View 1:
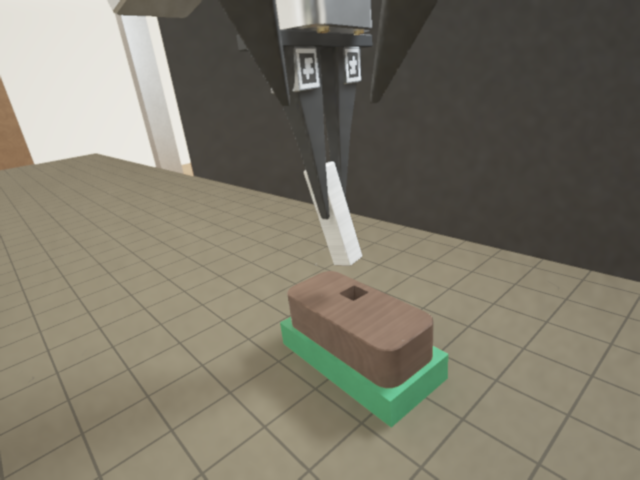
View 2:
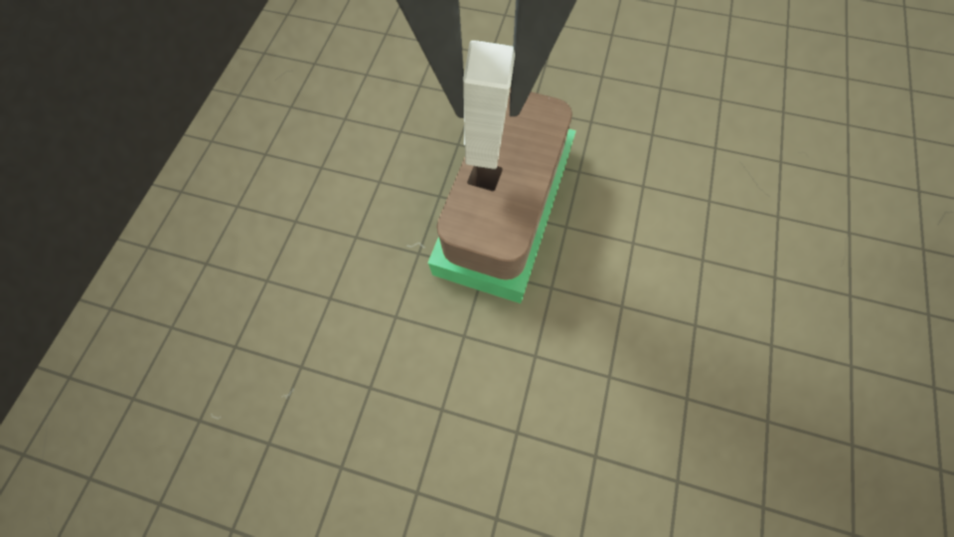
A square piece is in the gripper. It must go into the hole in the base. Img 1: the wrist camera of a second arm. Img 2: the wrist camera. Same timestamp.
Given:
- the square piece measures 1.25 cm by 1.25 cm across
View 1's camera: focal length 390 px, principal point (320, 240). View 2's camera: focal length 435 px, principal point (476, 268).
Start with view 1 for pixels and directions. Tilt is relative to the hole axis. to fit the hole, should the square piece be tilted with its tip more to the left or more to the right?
left
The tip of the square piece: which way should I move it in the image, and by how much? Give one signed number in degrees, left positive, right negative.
11.7°
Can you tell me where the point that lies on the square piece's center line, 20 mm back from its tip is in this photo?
(338, 229)
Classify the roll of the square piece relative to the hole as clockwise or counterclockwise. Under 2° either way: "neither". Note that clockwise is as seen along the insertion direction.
counterclockwise
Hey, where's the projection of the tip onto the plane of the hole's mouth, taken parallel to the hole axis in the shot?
(350, 291)
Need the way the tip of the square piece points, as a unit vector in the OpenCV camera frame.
[0.30, 0.91, 0.30]
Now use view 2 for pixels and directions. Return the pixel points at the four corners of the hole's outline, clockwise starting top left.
(475, 159), (503, 167), (494, 192), (466, 183)
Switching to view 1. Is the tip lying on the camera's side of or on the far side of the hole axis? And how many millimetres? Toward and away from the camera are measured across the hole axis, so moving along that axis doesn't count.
1.8 mm to the far side
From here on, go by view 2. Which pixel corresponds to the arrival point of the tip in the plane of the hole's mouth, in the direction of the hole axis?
(483, 180)
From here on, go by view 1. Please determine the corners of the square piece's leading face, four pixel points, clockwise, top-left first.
(335, 265), (346, 256), (361, 257), (350, 266)
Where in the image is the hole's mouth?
(353, 292)
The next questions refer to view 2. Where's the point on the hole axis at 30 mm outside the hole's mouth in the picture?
(484, 131)
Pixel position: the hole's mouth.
(485, 175)
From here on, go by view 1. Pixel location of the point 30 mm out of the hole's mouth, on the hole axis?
(350, 246)
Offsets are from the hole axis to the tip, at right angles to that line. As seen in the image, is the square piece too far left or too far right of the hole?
Too far left
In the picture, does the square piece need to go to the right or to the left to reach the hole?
It needs to go to the right.
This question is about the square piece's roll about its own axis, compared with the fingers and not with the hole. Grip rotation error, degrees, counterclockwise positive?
-9.7°
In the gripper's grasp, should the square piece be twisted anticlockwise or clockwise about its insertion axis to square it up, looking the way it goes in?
Anticlockwise
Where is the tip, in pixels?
(348, 261)
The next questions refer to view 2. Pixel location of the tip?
(482, 152)
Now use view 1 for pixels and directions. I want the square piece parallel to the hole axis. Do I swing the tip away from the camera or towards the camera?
away
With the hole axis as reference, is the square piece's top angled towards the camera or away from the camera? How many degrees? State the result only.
3.9° away
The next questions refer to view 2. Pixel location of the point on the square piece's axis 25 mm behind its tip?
(485, 121)
